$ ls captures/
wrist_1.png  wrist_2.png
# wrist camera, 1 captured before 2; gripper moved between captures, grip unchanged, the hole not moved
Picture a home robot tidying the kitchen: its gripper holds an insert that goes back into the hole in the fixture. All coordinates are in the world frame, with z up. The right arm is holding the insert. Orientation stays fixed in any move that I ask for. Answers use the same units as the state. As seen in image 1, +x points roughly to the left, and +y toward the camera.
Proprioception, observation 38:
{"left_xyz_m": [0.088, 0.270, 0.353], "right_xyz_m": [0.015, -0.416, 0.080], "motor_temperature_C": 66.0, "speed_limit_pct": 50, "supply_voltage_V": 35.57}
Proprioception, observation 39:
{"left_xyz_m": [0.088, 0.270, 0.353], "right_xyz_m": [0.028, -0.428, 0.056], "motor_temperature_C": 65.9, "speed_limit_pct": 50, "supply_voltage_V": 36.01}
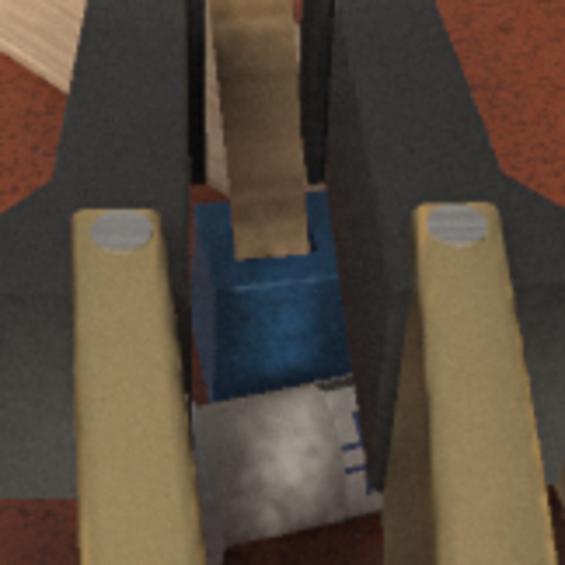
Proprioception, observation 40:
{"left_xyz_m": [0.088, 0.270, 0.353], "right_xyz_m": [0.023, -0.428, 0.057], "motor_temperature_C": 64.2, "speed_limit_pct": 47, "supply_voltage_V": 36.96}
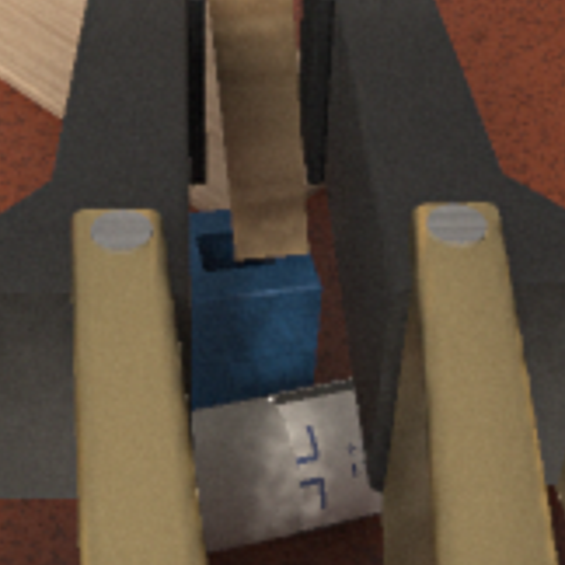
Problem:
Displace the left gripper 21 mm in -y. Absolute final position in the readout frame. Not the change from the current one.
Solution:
[0.088, 0.249, 0.353]
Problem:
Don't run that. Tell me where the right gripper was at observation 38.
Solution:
[0.015, -0.416, 0.080]
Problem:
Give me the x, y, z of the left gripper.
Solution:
[0.088, 0.270, 0.353]
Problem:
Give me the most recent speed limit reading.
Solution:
47%
